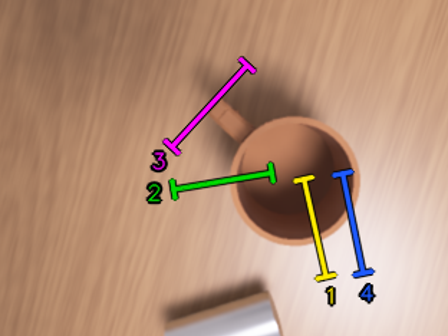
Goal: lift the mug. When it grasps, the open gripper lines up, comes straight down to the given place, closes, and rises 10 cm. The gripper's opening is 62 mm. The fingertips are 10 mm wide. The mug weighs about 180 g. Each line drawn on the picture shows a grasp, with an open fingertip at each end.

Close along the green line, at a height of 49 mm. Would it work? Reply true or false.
true
